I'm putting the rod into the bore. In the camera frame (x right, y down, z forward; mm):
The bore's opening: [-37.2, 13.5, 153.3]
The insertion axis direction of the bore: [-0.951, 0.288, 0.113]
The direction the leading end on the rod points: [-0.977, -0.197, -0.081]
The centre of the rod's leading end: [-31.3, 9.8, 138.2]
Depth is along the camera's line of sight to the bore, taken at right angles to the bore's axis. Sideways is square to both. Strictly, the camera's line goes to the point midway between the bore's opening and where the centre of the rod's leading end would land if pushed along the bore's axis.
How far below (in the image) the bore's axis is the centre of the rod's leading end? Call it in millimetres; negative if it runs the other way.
-1.7
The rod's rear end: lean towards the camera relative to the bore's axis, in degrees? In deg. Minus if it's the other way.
-12
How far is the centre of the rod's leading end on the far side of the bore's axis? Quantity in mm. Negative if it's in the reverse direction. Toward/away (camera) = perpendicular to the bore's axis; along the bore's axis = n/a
-14.3
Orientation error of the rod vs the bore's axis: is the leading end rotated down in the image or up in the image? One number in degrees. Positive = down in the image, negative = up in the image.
-28
